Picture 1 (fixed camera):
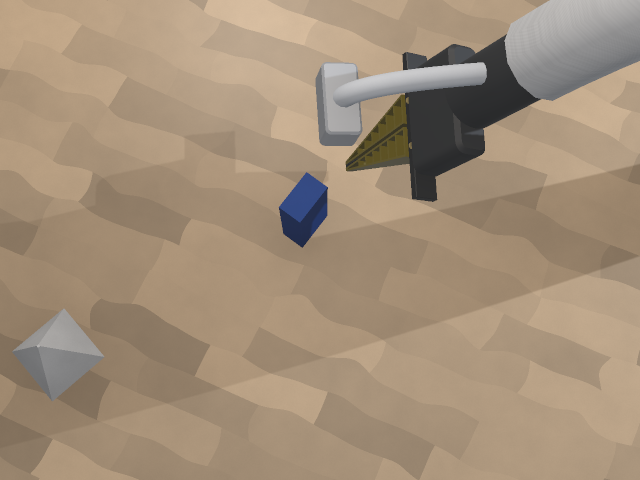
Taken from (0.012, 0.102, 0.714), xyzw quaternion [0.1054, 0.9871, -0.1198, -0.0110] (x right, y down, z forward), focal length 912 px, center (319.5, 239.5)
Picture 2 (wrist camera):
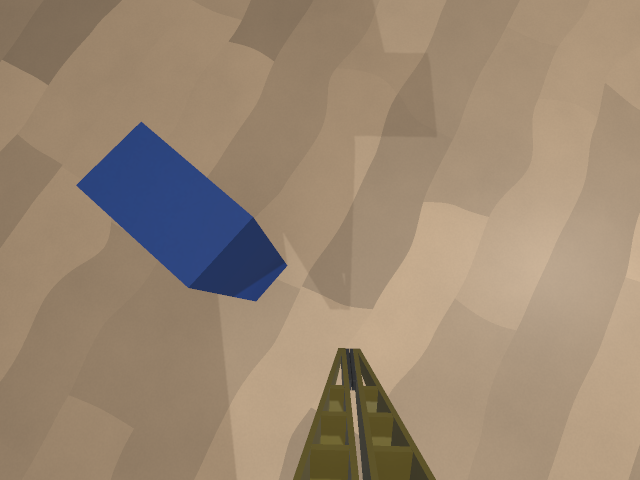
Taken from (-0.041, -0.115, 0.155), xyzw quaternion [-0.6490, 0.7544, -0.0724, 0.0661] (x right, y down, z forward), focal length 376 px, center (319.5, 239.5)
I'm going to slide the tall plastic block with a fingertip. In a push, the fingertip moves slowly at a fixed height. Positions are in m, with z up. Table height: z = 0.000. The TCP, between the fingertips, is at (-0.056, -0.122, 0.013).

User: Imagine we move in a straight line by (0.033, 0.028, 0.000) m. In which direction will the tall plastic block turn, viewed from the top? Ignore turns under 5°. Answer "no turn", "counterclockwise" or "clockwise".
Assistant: no turn
